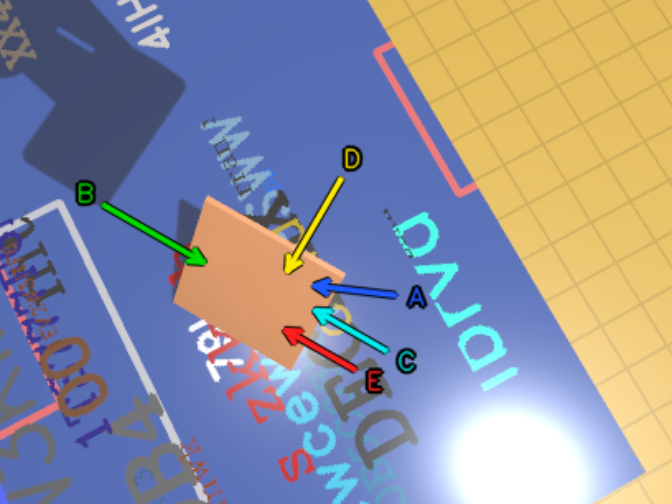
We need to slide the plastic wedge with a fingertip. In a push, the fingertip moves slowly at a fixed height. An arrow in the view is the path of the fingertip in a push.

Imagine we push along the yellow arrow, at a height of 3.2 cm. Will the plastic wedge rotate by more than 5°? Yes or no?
Yes
